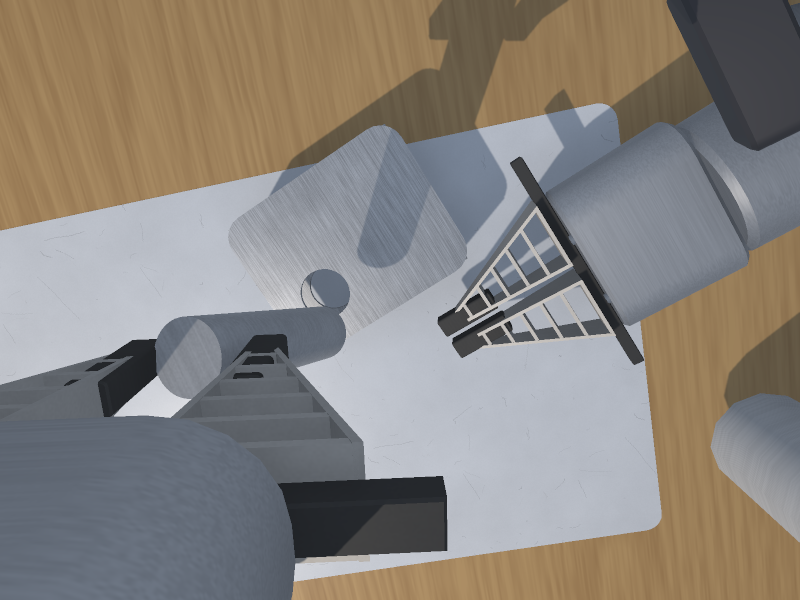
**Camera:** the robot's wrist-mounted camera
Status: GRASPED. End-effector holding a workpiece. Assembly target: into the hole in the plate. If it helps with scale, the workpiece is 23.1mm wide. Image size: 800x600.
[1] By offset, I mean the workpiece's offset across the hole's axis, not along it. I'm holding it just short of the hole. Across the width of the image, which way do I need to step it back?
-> To the left.
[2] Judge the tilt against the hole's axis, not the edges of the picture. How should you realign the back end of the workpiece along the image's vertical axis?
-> Tilt it down
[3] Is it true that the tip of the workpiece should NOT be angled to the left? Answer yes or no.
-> no
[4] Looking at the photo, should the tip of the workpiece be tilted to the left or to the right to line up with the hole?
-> To the left.
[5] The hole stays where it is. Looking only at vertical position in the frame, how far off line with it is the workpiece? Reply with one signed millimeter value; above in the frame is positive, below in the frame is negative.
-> -9 mm
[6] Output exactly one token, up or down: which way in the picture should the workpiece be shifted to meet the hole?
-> up
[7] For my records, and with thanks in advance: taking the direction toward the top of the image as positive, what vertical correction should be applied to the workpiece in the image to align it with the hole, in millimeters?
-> +9 mm
